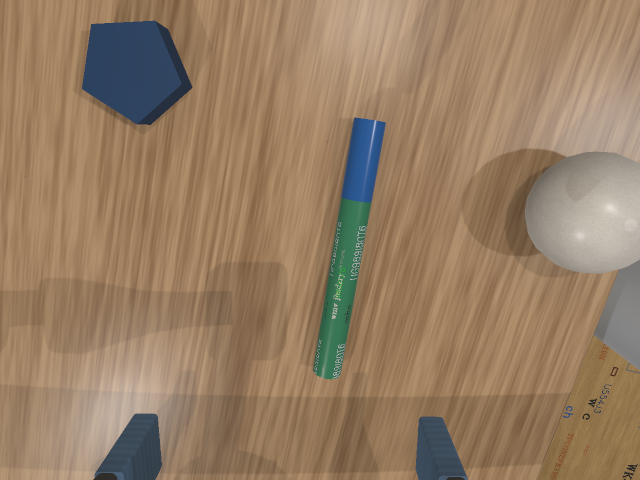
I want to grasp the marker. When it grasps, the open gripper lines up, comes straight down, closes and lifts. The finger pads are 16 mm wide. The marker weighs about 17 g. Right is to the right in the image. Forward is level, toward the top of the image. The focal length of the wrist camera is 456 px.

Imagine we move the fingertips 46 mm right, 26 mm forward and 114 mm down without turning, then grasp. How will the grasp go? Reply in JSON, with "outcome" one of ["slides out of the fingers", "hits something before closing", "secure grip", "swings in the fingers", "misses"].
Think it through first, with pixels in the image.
Open fingertips: [315, 258] and [462, 259]
Their height above the table: 7 mm
Way in: clear.
The fingers overlap it by 9 mm from their tips.
Width at the pads: 15 mm
Once gripped, the pads press on it head-on.
Weight: about 17 g
Center of mass: [347, 253], 3 mm horizontally from the middle of where it's gripped
The pads can hold that.
Answer: {"outcome": "secure grip"}

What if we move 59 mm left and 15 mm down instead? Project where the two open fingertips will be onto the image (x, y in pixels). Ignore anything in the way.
[2, 411] and [233, 413]

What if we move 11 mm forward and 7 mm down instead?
[165, 397] and [414, 399]
